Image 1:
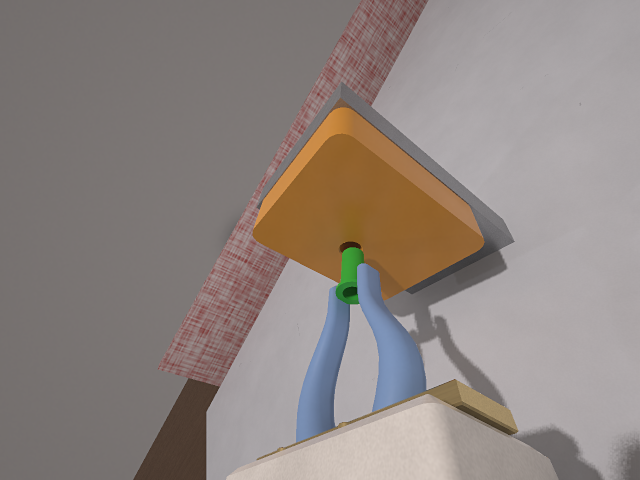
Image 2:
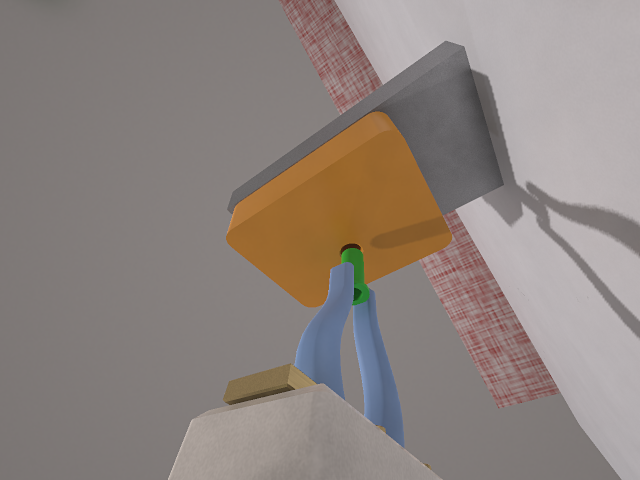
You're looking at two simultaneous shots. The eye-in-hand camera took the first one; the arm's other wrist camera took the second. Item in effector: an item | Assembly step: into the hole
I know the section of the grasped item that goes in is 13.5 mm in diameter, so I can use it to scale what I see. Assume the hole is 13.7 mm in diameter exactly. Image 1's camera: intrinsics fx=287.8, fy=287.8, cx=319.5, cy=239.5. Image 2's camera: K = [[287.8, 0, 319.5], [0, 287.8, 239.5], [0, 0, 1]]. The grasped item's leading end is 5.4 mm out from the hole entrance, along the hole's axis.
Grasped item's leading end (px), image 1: (353, 255)
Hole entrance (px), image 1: (350, 249)
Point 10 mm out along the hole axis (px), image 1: (350, 262)
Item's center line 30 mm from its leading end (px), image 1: (352, 292)
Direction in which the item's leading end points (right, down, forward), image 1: [0.10, -0.62, 0.78]
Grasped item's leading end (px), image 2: (352, 256)
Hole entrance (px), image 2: (351, 252)
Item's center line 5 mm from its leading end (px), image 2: (352, 261)
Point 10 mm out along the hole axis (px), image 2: (353, 263)
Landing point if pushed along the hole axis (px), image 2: (351, 250)
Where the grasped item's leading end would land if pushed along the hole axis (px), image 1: (353, 249)
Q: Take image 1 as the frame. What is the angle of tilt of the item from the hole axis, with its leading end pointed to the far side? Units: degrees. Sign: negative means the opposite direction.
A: 8
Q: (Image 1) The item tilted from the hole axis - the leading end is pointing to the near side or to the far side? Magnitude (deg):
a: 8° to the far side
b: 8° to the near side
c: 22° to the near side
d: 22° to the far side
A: a
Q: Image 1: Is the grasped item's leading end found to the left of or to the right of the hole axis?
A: Right
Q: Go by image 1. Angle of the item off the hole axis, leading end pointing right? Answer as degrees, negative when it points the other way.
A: 0
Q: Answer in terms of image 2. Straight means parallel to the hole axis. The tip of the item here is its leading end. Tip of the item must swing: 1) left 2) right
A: 1
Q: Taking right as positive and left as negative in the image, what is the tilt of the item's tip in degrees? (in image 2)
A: 8°
